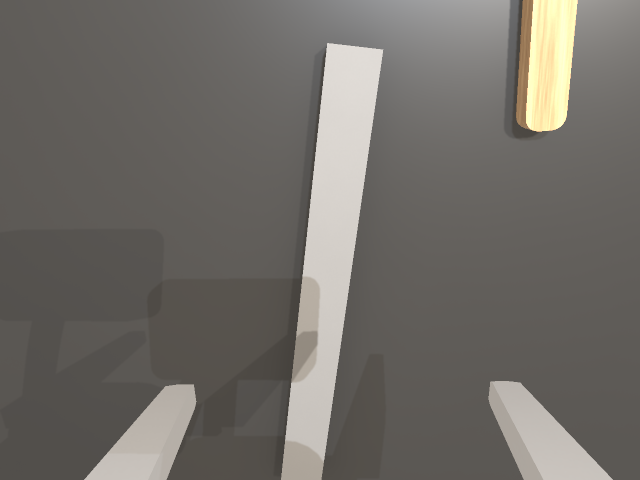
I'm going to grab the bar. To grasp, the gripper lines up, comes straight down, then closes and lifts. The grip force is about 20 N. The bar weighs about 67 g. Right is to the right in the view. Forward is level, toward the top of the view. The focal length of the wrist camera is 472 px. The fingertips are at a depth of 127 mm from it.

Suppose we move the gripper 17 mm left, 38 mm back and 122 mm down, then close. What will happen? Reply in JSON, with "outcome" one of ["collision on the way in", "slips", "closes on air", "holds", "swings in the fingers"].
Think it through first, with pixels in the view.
Open fingertips: [232, 305] and [378, 303]
Their height above the table: 5 mm
Way in: clear.
The fingers overlap it by 8 mm from their tips.
Width at the pads: 25 mm
Once gripped, the pads press on it about 10° from head-on.
Weight: about 67 g
Center of mass: [323, 298], 4 mm horizontally from the middle of where it's gripped
The pads can hold that.
Answer: {"outcome": "holds"}

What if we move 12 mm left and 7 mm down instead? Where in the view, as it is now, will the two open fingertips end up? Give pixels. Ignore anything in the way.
[160, 375] and [437, 372]
